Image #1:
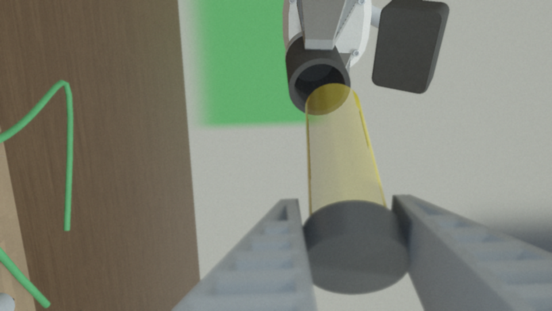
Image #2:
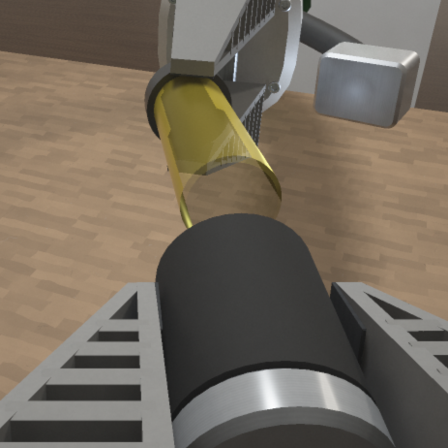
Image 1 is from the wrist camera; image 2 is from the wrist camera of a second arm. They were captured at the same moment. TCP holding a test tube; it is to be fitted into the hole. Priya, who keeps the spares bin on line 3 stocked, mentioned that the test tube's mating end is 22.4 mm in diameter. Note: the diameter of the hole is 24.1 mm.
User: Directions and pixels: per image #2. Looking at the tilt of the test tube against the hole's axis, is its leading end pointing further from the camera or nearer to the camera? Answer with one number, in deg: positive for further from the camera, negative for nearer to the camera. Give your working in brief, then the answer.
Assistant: Leading end at [231, 205]
50 mm back along its center line: [196, 126]
If it were straight, that would be at [206, 114]
The difference has a component of 8.1 px further from the camera
At about 3.17 px/mm, that's 8.1 / 3.17 = 2.6 mm
Its tail end leans asin(2.6 / 50) = 3° that way, so its leading end points nearer to the camera
Final answer: -3
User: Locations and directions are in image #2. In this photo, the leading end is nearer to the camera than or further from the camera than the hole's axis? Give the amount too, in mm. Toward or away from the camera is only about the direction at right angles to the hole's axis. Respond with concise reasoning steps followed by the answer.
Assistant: Image #2: leading end at [231, 205], hole at [233, 279]
Image #1: leading end at [332, 106], hole at [319, 88]
Let g be the gap along the axis, d the offset away from image #2's camera, and s the offset to the right in image #2
s ≈ 3.3 mm
In image #2 it looks 15.6 mm out along the axis: 0.63 g - 0.77 d + 0.02 s = 15.6
In image #1 it looks 3.1 mm across the axis (right is positive): -0.84 d + 0.54 s = 3.1
Solving: g = 22.7 mm, d = -1.6 mm
Final answer: 1.6 mm nearer
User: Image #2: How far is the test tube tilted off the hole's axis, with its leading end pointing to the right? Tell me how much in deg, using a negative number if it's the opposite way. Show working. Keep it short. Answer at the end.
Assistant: Leading end at [231, 205]
50 mm back along its center line: [196, 126]
If it were straight, that would be at [206, 114]
The difference has a component of 12.0 px to the left
At about 3.5 px/mm, that's 12.0 / 3.5 = 3.4 mm
Its tail end leans asin(3.4 / 50) = 4° that way, so its leading end points to the right
Final answer: 4
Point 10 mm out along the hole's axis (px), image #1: [322, 98]
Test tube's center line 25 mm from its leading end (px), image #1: [337, 143]
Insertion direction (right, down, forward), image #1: [-0.02, -0.60, 0.80]
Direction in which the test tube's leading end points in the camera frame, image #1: [0.04, -0.64, 0.77]
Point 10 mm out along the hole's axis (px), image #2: [226, 248]
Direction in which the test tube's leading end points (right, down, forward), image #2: [0.05, 0.45, -0.89]
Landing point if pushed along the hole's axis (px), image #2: [249, 269]
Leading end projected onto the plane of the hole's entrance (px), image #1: [324, 82]
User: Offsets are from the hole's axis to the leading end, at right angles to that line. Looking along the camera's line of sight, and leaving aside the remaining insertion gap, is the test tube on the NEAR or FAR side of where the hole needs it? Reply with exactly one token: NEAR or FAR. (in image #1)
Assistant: NEAR
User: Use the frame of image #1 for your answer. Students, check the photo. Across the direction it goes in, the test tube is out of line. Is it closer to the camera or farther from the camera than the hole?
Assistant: Closer
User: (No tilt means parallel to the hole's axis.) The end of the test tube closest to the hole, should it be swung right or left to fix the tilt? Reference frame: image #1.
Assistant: It should be swung left.
